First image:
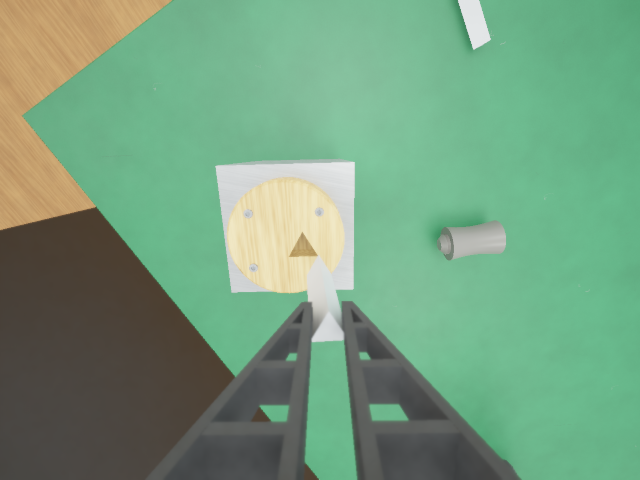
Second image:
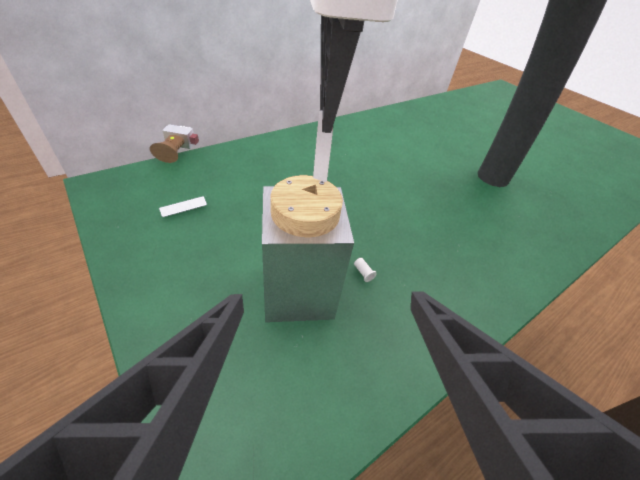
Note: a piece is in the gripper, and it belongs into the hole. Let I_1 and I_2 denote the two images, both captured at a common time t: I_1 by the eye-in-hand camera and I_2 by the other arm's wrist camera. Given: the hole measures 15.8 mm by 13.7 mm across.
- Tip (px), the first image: x=318, y=268
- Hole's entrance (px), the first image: x=303, y=248
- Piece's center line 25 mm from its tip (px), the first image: x=322, y=288
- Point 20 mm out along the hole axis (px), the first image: x=301, y=261
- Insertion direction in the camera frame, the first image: [-0.01, -0.31, 0.95]
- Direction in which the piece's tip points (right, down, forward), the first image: [-0.06, -0.30, 0.95]
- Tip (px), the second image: x=321, y=178
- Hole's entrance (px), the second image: x=311, y=189
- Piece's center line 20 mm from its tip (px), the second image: x=323, y=157
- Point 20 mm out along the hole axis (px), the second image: x=313, y=170
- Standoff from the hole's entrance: 6.3 mm
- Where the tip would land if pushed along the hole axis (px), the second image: x=320, y=184
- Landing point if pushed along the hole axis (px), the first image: x=318, y=264
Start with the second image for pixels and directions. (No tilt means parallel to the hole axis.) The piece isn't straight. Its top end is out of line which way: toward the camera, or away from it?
away
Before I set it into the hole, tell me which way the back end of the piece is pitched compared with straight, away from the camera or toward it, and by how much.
Away from the camera by 3°
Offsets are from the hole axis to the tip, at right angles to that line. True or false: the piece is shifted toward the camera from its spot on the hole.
False
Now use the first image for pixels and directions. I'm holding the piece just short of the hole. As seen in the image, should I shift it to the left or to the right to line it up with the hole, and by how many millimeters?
To the left, 9.0 mm
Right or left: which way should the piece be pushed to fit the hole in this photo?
It should be pushed to the left.
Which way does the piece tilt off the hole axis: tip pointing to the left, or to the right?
Left
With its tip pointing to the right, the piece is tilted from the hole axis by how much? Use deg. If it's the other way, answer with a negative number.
-3
